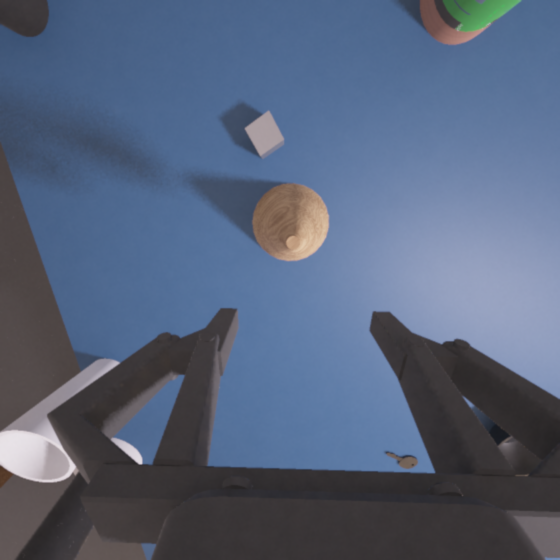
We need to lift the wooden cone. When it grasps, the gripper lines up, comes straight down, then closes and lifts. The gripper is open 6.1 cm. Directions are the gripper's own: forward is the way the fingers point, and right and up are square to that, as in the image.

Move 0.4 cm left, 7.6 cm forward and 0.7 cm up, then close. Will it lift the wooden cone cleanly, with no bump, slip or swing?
No.
